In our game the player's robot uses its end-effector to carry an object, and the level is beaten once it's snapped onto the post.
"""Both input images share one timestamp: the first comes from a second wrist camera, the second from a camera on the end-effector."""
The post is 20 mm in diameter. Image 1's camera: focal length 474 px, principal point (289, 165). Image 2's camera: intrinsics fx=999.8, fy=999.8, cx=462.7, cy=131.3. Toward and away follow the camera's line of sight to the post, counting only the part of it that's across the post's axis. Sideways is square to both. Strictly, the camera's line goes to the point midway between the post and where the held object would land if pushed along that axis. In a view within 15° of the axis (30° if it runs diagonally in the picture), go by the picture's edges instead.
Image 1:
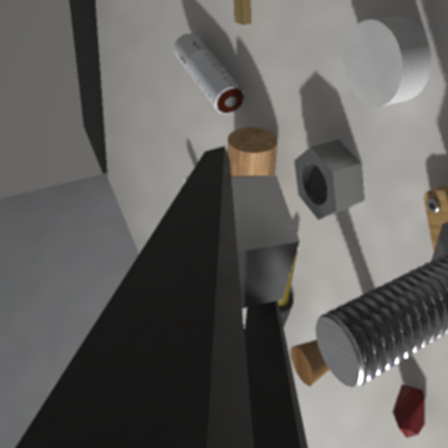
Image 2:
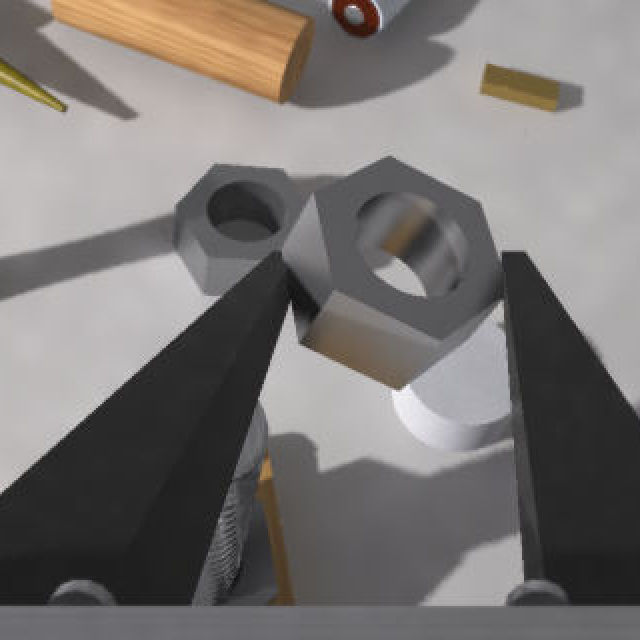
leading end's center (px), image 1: (261, 233)
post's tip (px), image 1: (336, 351)
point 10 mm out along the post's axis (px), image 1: (303, 369)
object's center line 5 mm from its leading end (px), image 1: (245, 235)
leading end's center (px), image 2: (374, 296)
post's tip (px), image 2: (206, 426)
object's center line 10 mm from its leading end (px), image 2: (396, 265)
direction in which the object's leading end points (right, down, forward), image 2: [-0.43, 0.63, 0.64]
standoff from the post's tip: 5 mm
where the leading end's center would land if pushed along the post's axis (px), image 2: (369, 312)
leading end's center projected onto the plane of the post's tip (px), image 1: (277, 228)

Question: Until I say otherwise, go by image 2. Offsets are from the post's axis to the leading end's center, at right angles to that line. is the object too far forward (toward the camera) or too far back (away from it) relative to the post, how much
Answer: too far back, 28 mm

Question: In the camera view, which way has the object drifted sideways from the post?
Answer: To the right

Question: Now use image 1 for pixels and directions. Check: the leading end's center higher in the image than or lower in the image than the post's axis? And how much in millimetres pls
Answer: higher, 35 mm

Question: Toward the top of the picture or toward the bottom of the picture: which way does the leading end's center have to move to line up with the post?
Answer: down
